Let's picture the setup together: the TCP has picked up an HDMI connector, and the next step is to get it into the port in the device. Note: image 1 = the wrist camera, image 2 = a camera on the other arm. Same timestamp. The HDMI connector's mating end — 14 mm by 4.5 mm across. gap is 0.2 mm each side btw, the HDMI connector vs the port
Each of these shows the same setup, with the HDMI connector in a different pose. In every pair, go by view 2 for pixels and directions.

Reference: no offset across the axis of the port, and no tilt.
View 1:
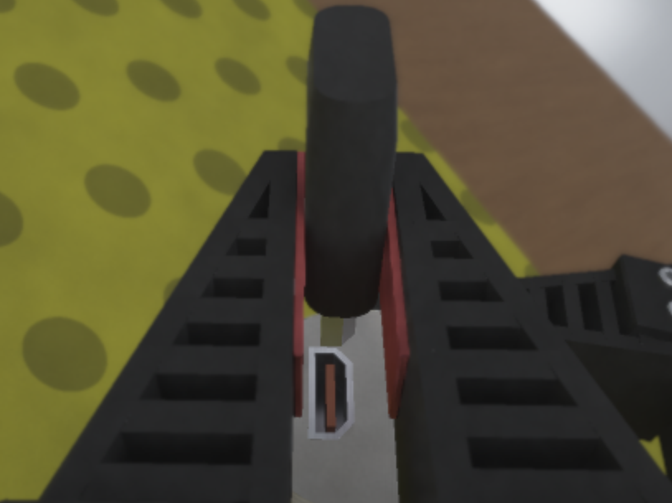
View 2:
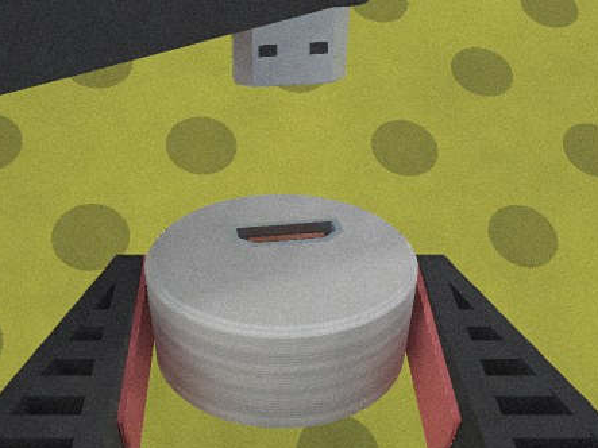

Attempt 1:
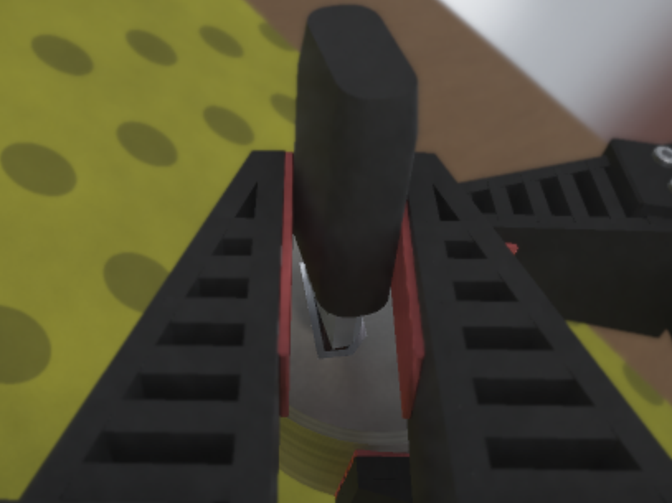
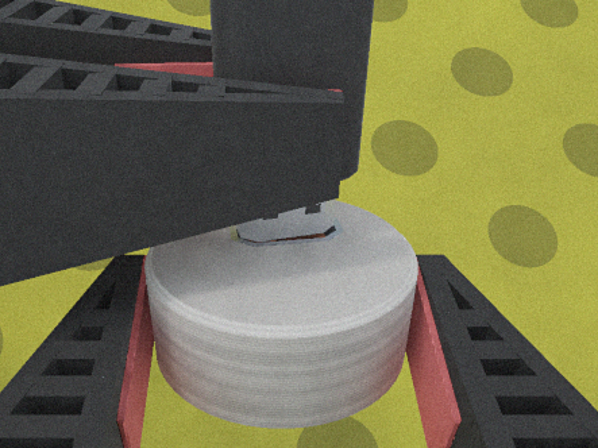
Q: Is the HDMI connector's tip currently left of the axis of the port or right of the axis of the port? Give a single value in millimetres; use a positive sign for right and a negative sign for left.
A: 0.0

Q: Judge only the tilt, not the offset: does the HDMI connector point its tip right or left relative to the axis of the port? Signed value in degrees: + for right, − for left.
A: 0

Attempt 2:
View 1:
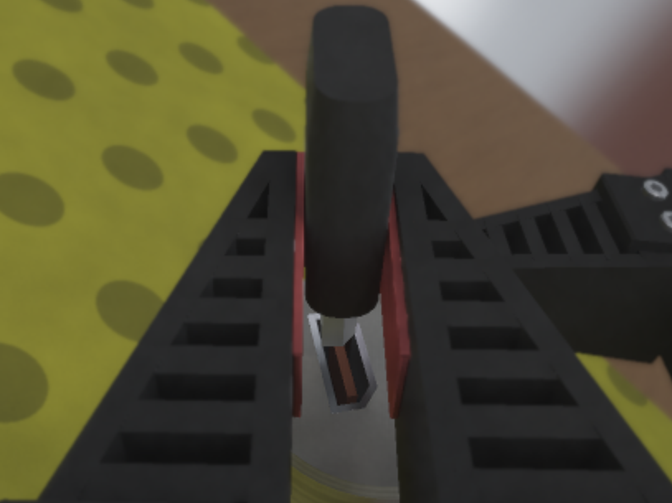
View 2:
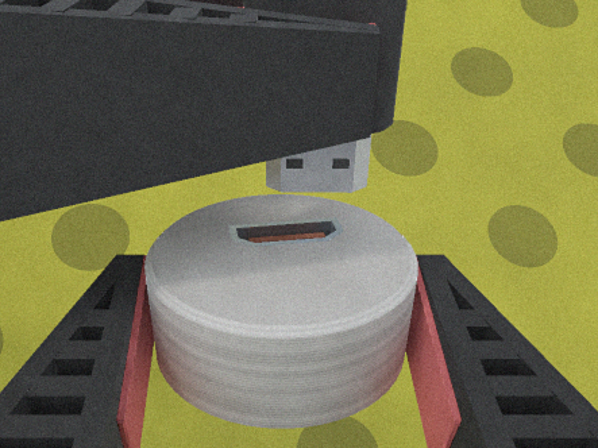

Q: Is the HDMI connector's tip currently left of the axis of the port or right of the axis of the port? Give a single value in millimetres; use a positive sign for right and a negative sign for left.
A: 3.9

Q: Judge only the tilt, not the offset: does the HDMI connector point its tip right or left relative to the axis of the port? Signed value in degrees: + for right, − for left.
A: 0
